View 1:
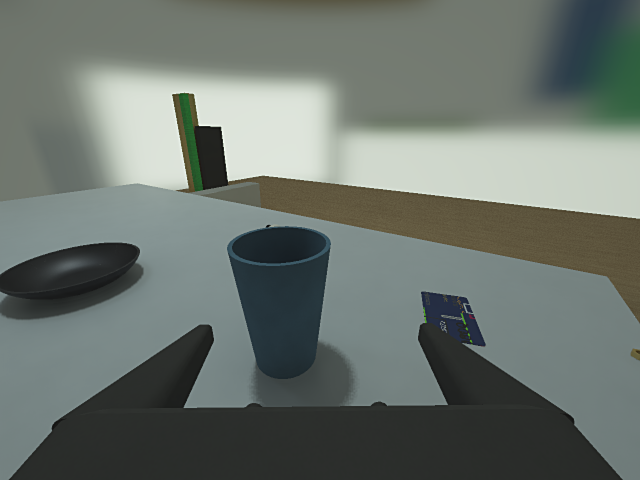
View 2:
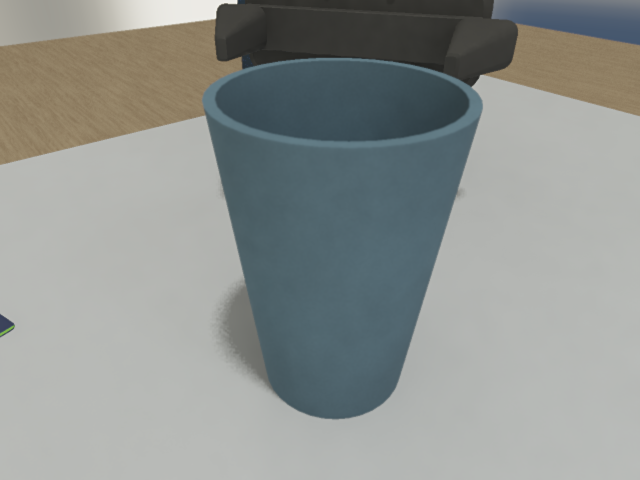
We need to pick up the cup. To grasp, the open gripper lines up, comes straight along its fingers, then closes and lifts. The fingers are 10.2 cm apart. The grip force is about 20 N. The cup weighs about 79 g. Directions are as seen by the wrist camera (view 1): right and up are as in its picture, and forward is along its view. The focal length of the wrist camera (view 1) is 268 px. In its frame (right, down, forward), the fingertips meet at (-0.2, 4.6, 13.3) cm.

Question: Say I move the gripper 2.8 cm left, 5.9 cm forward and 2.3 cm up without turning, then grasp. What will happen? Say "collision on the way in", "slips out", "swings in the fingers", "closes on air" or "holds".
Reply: slips out

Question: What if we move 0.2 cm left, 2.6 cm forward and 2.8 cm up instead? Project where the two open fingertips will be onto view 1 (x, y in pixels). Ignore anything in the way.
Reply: (226, 269) and (398, 269)

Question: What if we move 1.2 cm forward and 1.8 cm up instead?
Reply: (221, 292) and (410, 291)

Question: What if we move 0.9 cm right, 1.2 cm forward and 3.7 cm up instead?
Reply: (238, 256) and (426, 255)

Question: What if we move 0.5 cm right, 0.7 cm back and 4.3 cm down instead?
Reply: (216, 430) and (433, 427)

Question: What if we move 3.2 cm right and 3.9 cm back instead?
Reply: (261, 371) and (550, 369)

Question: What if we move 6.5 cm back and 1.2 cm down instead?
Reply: (109, 468) and (512, 463)

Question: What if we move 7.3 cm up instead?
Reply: (212, 185) and (418, 185)

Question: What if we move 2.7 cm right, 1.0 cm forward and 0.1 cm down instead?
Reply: (271, 328) and (462, 327)
